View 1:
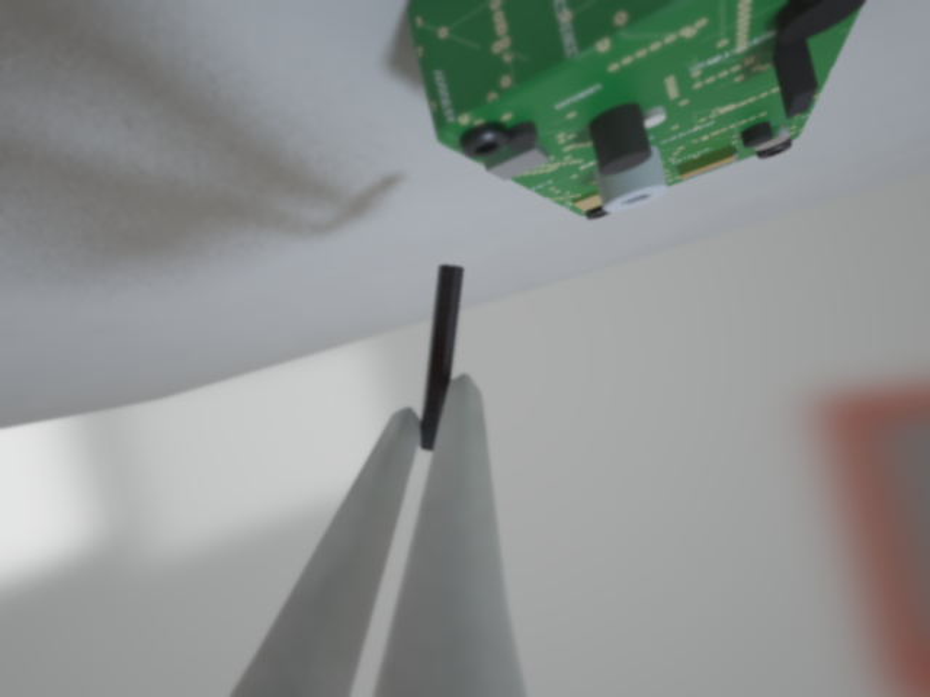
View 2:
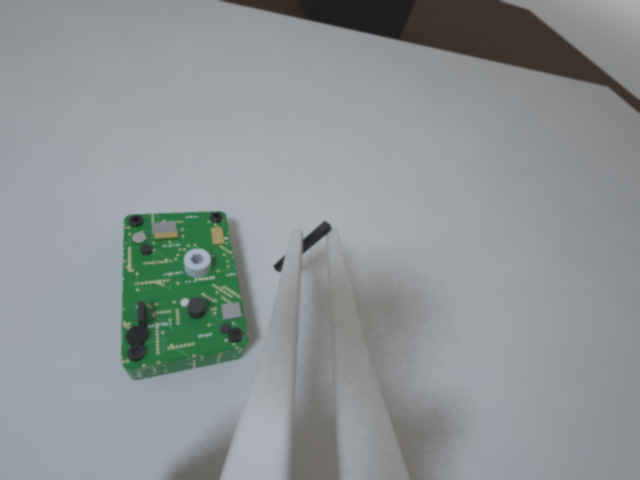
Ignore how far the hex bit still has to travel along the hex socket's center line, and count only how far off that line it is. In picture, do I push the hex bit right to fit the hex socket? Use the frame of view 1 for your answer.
Yes
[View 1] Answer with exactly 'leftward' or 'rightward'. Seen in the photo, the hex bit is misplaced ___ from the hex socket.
leftward
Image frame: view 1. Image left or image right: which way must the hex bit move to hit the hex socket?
Image right
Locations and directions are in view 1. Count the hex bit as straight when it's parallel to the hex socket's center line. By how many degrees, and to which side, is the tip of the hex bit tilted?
22° to the right
